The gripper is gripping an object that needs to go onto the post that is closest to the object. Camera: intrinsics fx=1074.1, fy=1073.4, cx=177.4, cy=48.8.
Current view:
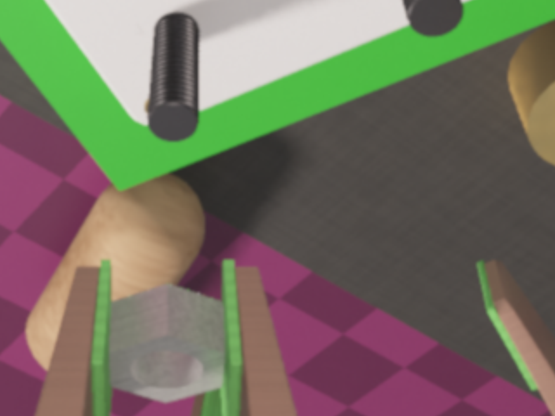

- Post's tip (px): (172, 123)
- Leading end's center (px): (167, 317)
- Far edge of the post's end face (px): (172, 143)
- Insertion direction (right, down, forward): [0.02, -0.58, 0.81]
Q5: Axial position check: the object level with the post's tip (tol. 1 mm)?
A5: No
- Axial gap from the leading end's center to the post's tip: 40 mm
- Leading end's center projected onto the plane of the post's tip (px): (175, 103)
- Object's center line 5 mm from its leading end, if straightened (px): (165, 352)
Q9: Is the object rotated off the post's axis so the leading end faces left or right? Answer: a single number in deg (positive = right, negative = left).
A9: -2
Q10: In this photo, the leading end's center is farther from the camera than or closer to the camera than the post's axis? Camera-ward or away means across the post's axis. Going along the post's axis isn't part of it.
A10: Closer
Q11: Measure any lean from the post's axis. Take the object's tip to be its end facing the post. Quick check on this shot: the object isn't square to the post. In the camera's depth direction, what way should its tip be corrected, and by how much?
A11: Away from the camera, 8°
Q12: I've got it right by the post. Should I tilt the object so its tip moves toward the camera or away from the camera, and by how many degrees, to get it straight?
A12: Tip away from the camera, 8°
